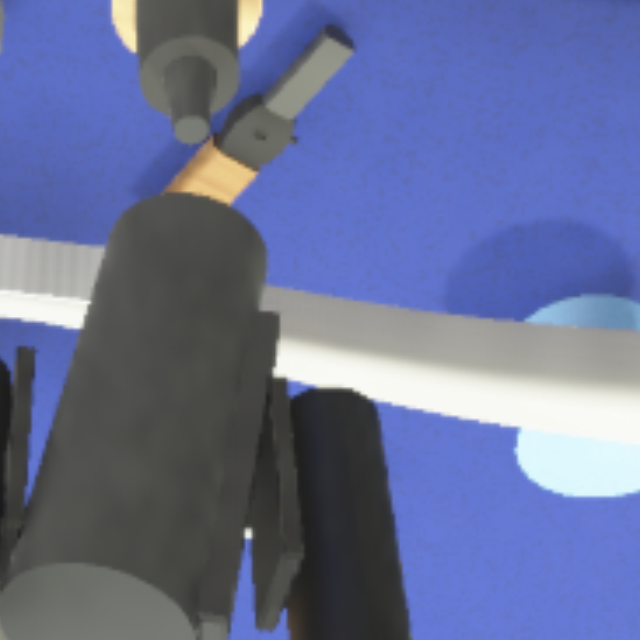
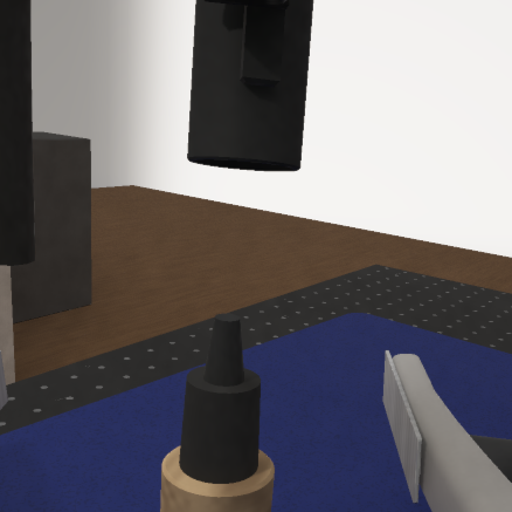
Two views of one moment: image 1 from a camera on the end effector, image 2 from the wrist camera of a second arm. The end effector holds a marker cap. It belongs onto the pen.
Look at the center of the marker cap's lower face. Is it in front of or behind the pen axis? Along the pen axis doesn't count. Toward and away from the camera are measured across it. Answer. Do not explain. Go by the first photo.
in front

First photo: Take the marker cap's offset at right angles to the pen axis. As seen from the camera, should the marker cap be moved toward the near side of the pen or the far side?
far

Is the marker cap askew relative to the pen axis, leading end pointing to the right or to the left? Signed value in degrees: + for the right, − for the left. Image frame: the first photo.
10

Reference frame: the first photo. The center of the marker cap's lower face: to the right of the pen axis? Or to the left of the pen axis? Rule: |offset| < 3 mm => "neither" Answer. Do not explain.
neither

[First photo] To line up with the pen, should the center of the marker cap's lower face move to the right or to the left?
right

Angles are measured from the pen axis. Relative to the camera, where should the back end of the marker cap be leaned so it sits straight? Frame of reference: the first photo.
Away from the camera

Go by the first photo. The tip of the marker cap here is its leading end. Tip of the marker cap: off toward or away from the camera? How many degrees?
Away, 2°
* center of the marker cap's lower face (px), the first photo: (187, 254)
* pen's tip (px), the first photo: (191, 130)
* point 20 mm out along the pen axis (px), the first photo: (196, 243)
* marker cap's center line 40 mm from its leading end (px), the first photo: (116, 544)
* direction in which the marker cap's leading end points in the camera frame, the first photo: [0.27, -0.67, 0.69]
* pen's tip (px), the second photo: (227, 317)
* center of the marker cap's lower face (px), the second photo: (244, 165)
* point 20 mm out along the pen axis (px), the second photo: (235, 187)
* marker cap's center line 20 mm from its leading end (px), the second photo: (253, 22)
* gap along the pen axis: 23.2 mm
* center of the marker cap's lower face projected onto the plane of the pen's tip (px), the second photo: (234, 315)
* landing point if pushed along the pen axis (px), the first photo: (182, 121)
